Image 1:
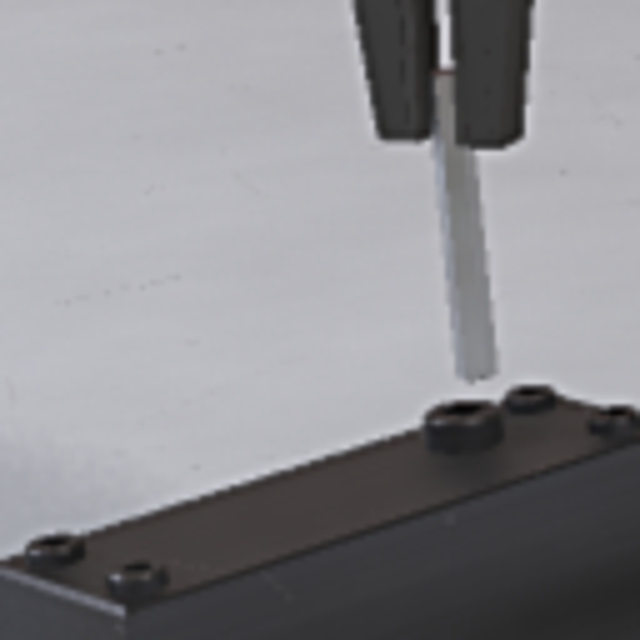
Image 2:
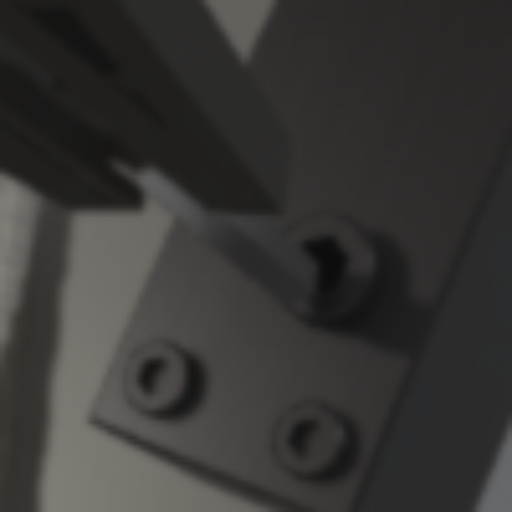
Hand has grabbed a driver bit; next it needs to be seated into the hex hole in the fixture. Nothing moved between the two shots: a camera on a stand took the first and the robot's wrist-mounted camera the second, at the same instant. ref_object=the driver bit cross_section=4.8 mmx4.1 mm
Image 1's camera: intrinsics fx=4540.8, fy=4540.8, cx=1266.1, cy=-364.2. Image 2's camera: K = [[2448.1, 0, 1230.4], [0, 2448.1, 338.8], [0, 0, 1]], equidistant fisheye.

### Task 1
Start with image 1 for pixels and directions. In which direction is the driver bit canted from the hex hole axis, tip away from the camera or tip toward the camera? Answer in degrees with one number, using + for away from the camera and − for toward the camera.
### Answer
-3
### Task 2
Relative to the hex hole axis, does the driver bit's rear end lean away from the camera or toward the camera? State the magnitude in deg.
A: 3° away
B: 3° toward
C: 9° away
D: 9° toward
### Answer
A
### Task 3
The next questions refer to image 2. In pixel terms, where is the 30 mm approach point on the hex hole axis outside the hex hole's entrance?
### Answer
[178, 144]
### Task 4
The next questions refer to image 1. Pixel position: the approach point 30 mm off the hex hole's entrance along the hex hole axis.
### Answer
[445, 150]
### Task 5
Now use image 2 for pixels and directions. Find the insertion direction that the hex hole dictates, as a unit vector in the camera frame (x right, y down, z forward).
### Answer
[-0.02, 0.24, 0.97]
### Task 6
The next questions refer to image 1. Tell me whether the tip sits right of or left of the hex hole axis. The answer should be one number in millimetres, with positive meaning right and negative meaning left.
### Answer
1.9
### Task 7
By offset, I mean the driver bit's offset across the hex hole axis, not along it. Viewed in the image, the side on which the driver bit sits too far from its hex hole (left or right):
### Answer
Right
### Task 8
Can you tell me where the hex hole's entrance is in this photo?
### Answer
[462, 410]
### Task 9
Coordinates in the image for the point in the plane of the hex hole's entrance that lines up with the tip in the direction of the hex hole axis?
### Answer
[479, 405]
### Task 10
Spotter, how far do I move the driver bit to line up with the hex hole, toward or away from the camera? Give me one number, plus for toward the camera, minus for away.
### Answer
+1.2 mm
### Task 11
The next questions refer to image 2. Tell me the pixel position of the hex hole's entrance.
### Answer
[319, 264]
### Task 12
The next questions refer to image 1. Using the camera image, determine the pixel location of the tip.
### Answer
[477, 377]
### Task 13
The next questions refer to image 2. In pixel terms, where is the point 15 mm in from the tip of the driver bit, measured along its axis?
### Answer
[233, 227]
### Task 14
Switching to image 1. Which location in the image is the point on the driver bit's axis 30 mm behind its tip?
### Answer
[450, 116]
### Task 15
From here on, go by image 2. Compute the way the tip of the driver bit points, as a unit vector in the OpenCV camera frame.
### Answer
[-0.08, 0.22, 0.97]
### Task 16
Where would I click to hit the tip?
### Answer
[291, 278]
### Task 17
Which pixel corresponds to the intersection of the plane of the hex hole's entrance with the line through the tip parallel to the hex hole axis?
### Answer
[305, 289]
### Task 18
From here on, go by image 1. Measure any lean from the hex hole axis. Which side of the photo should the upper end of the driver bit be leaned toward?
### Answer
The right.
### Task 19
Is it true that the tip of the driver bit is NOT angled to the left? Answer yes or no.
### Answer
yes
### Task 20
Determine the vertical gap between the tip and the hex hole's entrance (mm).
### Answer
3.3 mm
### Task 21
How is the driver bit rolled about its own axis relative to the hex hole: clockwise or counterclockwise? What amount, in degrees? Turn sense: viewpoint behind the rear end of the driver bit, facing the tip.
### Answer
counterclockwise, 18°
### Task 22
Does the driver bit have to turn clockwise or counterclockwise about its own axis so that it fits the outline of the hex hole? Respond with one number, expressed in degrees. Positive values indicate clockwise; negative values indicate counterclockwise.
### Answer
18
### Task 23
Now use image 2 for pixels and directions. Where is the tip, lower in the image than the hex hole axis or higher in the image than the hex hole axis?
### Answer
lower
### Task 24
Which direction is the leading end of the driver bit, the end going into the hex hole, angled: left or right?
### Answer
left
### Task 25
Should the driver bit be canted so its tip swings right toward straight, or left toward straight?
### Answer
Right
